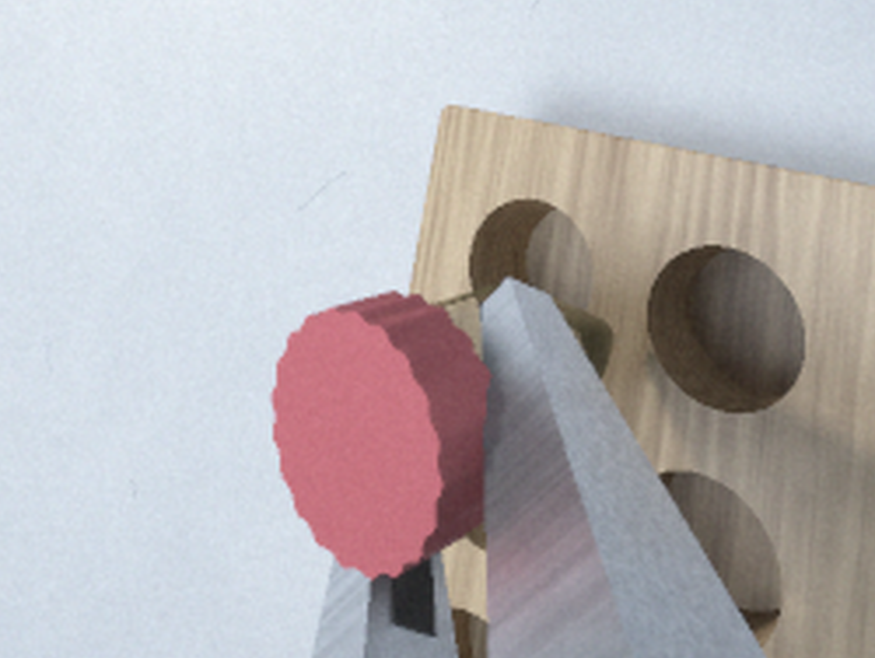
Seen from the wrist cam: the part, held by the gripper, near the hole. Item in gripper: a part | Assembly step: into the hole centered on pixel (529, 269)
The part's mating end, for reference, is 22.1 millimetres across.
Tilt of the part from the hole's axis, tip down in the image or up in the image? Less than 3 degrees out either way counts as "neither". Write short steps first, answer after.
Tip at (598,336)
50 mm back along its center line: (370,429)
If it were straight, that would be at (434,369)
The difference has a component of 55.6 px down in the image
At about 9.87 px/mm, that's 55.6 / 9.87 = 5.6 mm
Its back end leans asin(5.6 / 50) = 6° that way, so its tip points up in the image
Final answer: up
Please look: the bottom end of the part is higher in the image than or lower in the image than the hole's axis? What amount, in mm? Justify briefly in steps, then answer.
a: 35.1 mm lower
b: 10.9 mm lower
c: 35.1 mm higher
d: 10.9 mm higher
Tip at (598,336), hole at (529,269)
Gap along the axis ≈ 6.7 mm
Pushed straight in, it lands at (614,333)
Its miss has a component of 73.2 px down in the image
Scale that way ≈ 6.69 px/mm
Offset = 73.2 / 6.69 = 10.9 mm
Final answer: b
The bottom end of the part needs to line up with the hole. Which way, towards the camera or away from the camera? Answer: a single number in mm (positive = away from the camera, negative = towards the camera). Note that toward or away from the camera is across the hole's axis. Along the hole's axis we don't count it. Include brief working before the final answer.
Tip at (598,336), hole at (529,269)
Gap along the axis ≈ 6.7 mm
Pushed straight in, it lands at (614,333)
Its miss has a component of 72.8 px towards the camera
Scale that way ≈ 5.67 px/mm
Offset = 72.8 / 5.67 = 12.8 mm
Final answer: 12.8
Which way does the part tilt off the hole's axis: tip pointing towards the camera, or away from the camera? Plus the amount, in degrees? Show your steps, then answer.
If it were straight, the part would be seen about 22° from end-on
It's seen about 35° from end-on
Its back end leans 35 - 22 = 13° away from the camera, so its tip points towards the camera
Final answer: towards, 13 degrees
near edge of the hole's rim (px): (592,260)
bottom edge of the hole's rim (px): (541,343)
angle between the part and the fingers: 55 degrees
